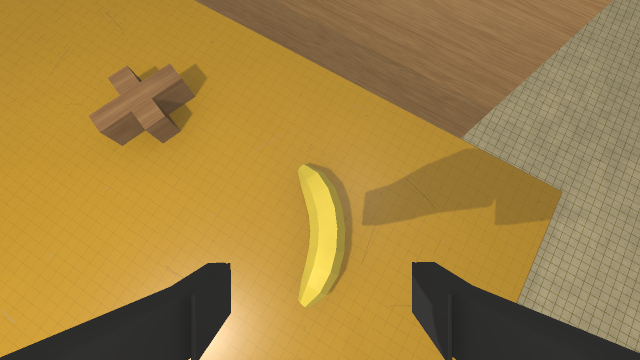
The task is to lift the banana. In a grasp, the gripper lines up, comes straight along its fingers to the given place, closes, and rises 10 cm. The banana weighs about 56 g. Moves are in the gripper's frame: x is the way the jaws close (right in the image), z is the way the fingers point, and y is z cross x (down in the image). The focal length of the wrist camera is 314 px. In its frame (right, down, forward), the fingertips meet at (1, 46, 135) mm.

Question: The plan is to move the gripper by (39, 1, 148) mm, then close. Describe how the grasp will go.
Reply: A finger hits the banana on the way in.

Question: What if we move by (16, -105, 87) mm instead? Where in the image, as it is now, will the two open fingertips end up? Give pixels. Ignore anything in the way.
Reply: (287, 98) and (397, 97)

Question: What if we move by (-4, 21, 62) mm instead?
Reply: (252, 288) and (376, 287)

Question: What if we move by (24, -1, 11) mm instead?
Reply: (289, 277) and (456, 276)
